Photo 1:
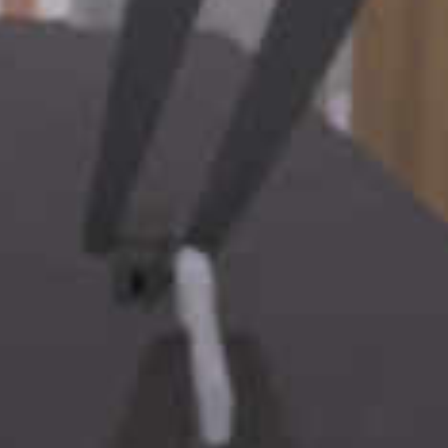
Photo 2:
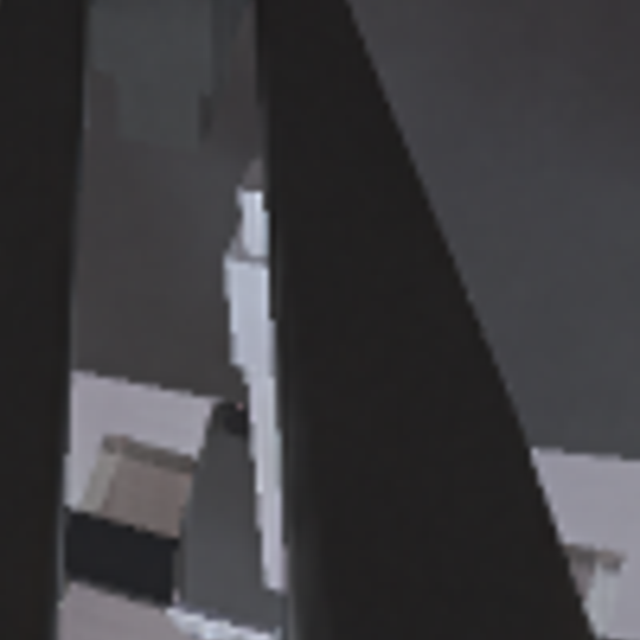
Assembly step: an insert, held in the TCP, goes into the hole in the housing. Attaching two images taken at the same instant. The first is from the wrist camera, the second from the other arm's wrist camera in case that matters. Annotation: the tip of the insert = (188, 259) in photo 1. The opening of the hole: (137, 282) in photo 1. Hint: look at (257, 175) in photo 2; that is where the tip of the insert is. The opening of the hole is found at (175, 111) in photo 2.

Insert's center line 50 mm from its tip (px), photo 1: (206, 354)
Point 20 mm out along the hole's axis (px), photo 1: (129, 316)
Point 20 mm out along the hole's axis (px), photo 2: (177, 243)
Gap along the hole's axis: 0.5 mm
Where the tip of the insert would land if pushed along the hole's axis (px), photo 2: (257, 171)
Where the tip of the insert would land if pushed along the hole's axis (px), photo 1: (188, 259)
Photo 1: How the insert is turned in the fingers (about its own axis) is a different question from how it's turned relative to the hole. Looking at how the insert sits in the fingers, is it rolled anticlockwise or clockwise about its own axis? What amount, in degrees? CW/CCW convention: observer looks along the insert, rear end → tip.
Unclear from this view: probably between 14 degrees clockwise and 25 degrees anticlockwise. I'd look again from closer, or from another side.
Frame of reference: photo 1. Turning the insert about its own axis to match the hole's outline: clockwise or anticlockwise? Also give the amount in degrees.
Unclear from this view: probably between 6 degrees clockwise and 33 degrees anticlockwise. I'd look again from closer, or from another side.
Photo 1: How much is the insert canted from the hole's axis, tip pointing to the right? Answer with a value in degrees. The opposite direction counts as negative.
-4
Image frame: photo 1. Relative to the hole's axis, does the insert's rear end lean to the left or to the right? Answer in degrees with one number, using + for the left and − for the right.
-4
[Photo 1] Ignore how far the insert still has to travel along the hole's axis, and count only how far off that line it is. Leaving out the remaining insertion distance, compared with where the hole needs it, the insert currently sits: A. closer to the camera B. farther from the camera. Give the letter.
A
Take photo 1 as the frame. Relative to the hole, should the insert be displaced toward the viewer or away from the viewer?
Away from the viewer
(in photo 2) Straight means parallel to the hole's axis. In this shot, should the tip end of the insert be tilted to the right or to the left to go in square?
It should be tilted to the right.
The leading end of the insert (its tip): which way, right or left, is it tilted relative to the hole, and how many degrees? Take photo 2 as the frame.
Left, 4°
